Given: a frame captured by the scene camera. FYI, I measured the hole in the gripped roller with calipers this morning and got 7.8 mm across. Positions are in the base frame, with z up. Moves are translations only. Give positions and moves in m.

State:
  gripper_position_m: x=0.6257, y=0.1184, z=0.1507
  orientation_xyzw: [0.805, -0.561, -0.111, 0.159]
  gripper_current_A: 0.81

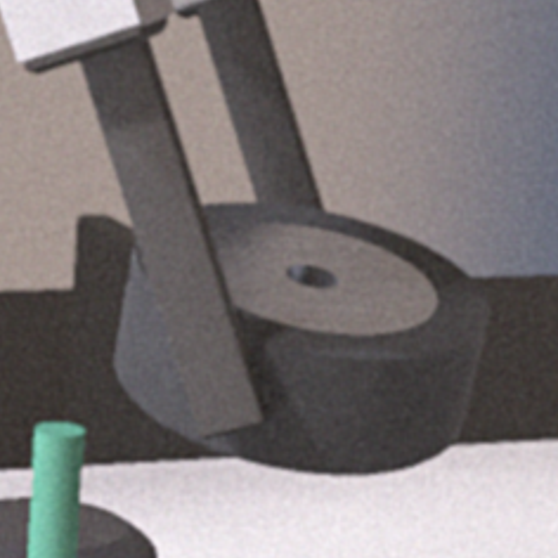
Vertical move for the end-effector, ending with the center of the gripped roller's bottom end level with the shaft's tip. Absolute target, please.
x=0.6257, y=0.1184, z=0.1448

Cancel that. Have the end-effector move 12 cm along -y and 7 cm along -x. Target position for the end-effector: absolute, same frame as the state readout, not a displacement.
x=0.5557, y=-0.0016, z=0.1507
